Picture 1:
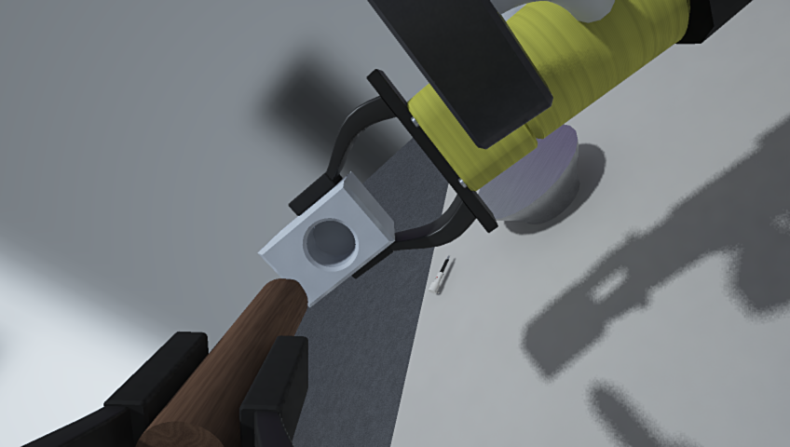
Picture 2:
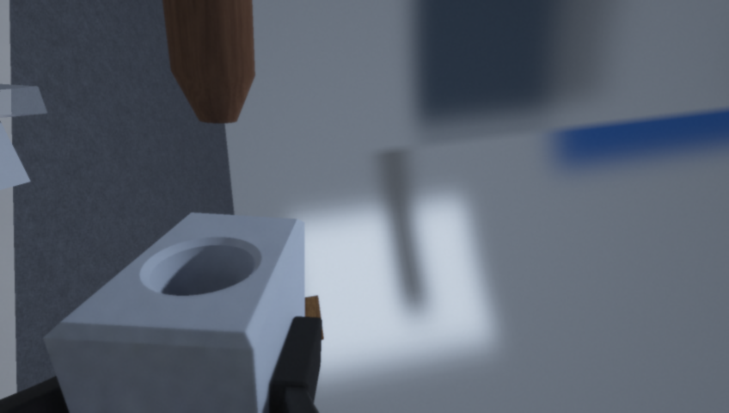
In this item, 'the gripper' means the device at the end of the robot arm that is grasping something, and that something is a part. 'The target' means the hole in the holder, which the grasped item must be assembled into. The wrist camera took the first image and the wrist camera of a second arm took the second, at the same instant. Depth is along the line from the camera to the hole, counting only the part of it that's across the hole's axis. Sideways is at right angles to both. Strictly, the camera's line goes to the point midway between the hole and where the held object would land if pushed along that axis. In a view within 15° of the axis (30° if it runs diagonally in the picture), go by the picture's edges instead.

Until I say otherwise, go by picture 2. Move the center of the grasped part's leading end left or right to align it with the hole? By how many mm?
Left, 6.1 mm
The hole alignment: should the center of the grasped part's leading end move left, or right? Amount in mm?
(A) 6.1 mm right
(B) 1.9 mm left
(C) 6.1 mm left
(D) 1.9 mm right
C
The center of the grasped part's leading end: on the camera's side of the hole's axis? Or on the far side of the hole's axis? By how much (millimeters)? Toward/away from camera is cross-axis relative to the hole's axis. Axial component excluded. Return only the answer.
Far side, 11.9 mm
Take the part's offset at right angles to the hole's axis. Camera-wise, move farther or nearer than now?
Nearer
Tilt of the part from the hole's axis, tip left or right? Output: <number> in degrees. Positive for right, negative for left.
-1
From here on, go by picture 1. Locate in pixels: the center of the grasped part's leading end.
(291,289)
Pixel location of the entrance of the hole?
(330,245)
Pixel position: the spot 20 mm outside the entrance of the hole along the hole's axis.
(323,260)
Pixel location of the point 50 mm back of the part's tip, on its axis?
(238,371)
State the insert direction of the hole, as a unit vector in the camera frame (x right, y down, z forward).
[-0.02, -0.24, 0.97]
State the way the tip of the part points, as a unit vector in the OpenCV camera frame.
[0.00, -0.24, 0.97]
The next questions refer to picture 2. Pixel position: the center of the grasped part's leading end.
(218,120)
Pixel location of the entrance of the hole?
(204,262)
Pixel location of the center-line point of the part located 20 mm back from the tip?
(210,23)
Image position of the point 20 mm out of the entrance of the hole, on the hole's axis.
(193,177)
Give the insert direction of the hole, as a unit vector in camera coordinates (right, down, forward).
[-0.06, 0.93, 0.37]
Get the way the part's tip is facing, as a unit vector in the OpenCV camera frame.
[-0.07, 0.93, 0.36]
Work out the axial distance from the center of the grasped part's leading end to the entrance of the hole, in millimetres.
29.6 mm
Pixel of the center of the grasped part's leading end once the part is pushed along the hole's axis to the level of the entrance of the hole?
(228,235)
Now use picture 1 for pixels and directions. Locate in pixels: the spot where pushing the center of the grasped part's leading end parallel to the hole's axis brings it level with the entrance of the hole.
(307,262)
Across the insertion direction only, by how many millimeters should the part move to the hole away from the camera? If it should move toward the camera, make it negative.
-12.2 mm
